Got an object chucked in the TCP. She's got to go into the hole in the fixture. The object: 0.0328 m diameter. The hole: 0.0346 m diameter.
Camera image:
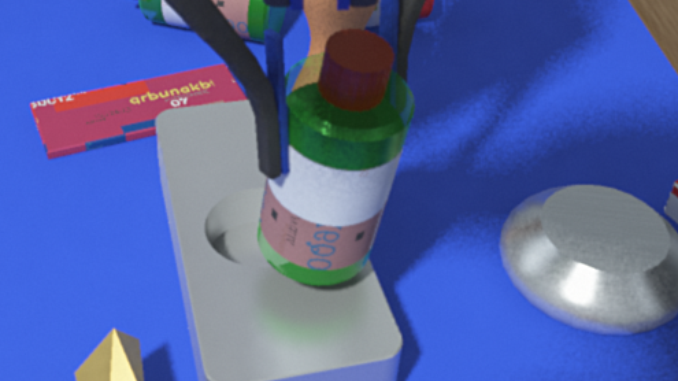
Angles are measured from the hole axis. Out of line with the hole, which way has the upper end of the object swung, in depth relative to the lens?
Toward the lens
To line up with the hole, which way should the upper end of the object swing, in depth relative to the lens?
Away from the lens
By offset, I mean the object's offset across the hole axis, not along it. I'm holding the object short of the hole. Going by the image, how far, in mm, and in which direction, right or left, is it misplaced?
15.4 mm, right
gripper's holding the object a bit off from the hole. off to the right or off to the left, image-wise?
to the right
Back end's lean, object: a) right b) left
a
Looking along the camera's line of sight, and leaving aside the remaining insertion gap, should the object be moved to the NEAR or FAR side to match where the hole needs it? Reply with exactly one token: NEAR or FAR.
FAR
